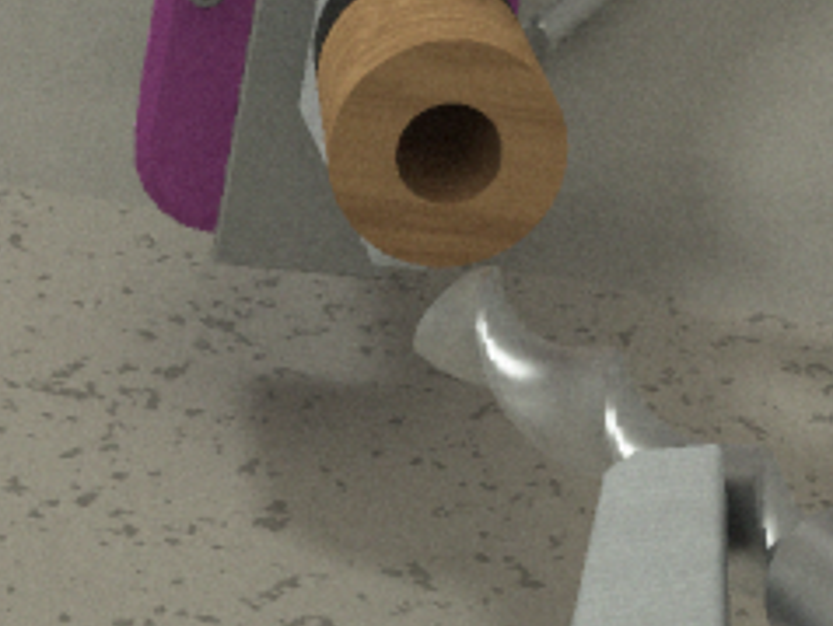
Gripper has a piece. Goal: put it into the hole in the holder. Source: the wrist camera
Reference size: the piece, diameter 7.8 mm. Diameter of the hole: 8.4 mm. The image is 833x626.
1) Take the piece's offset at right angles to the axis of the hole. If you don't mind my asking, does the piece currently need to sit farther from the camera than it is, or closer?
closer

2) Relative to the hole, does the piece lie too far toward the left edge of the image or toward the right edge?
It lies too far toward the left edge.

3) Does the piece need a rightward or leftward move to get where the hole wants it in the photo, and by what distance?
Rightward, 2.5 mm

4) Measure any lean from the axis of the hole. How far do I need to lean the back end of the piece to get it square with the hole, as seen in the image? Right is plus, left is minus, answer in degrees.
-17°
